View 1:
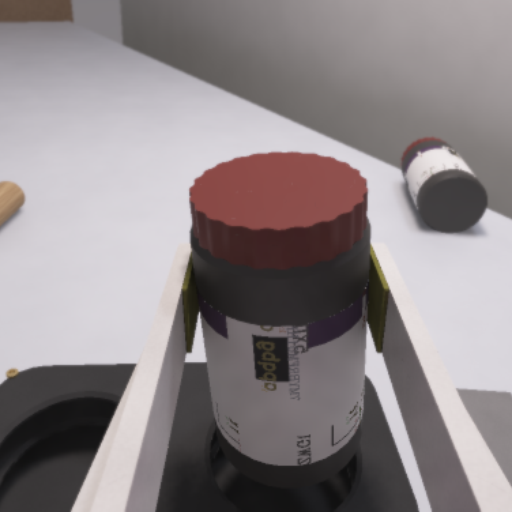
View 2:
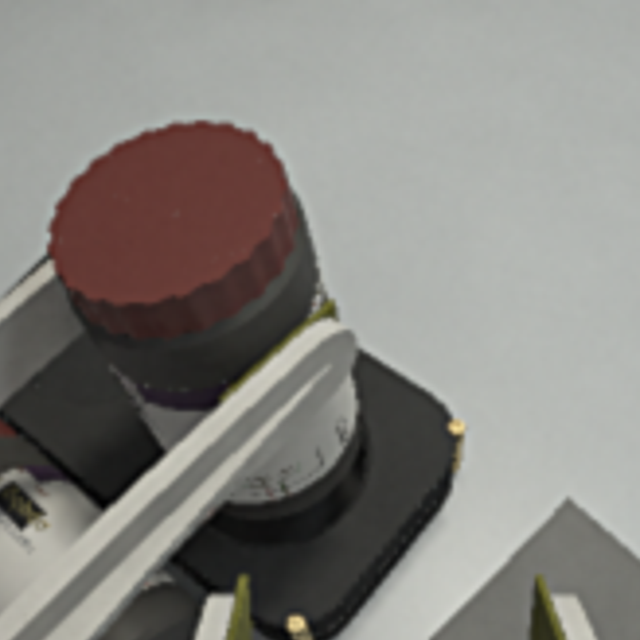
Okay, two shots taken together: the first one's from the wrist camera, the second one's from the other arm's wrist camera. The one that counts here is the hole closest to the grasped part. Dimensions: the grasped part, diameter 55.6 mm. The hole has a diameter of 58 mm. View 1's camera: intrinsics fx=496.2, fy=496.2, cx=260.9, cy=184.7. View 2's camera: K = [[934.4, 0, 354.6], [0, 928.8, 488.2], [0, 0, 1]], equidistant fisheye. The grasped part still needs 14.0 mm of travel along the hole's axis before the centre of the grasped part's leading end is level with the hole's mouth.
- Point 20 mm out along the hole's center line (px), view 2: (262, 426)
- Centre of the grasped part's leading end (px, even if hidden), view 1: (288, 420)
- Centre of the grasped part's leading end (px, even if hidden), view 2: (269, 436)
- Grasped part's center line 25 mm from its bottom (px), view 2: (249, 392)
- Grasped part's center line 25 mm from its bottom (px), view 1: (286, 372)
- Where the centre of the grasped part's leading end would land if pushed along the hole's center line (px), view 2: (276, 456)
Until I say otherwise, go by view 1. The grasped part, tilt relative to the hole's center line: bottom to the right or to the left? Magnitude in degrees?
Right, 6 degrees
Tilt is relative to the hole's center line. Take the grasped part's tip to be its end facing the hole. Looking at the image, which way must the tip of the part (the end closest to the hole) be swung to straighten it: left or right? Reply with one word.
left
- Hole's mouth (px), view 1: (283, 447)
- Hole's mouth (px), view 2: (272, 455)
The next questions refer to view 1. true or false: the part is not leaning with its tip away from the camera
false
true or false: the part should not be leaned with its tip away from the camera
true
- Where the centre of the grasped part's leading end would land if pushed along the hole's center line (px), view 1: (286, 445)
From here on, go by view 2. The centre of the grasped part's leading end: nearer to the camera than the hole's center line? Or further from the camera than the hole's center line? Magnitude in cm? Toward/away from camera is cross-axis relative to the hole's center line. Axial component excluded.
Nearer, 0.06 cm
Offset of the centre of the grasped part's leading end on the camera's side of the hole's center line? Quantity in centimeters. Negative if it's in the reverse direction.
0.06
